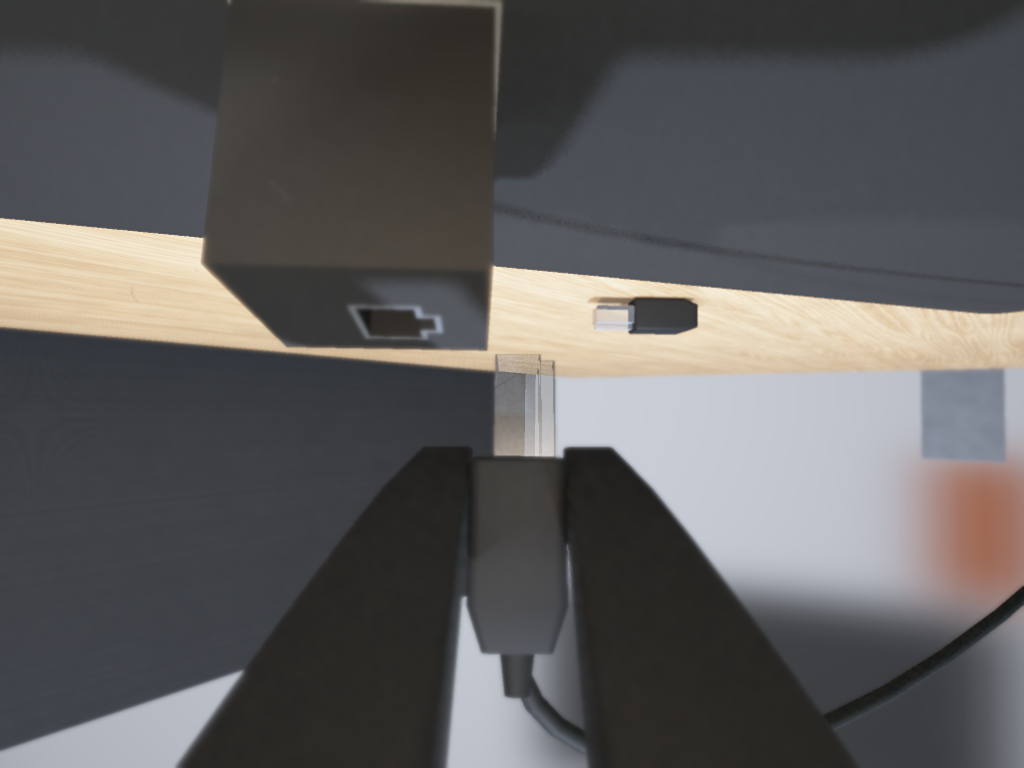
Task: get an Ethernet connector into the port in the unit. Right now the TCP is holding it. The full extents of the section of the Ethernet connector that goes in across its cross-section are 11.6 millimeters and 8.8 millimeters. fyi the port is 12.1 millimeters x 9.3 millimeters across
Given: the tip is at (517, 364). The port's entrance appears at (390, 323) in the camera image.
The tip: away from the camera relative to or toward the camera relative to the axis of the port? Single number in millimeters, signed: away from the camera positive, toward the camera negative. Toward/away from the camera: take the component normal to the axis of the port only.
15
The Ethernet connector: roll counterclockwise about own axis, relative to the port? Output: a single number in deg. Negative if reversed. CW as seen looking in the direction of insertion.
4
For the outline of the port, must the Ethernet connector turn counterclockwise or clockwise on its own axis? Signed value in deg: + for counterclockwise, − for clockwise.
-4
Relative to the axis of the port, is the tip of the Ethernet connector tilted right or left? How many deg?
0°
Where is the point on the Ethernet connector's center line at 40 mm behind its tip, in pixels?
(517, 643)
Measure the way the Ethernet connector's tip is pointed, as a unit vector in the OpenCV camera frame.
[0.00, -0.97, 0.24]
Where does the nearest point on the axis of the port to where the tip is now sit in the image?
(390, 332)
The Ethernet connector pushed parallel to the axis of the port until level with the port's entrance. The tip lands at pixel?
(518, 356)
